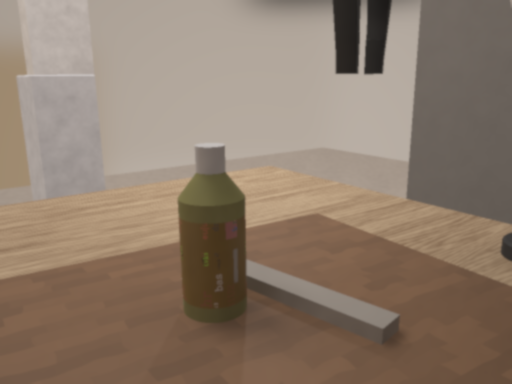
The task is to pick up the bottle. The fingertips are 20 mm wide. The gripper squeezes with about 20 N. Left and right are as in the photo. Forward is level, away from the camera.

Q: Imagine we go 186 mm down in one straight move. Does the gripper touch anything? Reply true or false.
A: false
